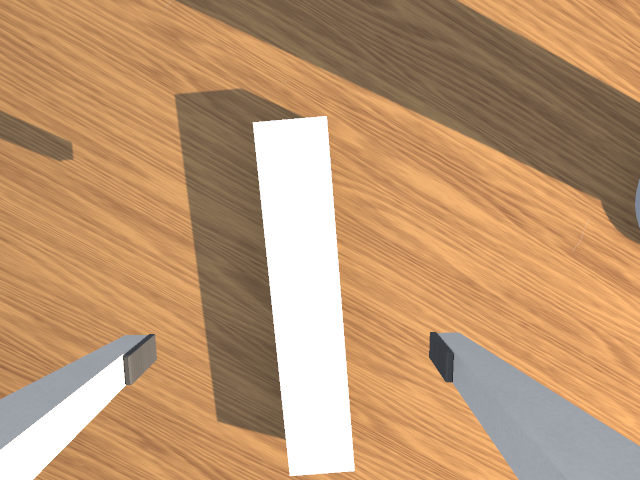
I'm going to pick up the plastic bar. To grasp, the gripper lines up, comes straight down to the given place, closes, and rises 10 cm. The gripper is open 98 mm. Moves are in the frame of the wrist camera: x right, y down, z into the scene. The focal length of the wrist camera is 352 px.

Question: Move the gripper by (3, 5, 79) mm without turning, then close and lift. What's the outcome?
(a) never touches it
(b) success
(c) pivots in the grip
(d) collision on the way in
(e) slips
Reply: a

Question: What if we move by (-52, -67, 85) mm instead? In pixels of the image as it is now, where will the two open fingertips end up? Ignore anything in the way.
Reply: (135, 191) and (298, 190)

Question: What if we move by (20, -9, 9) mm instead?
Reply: (220, 315) and (474, 313)

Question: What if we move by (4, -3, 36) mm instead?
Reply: (202, 317) and (413, 315)

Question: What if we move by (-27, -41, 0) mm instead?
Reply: (80, 233) and (353, 231)
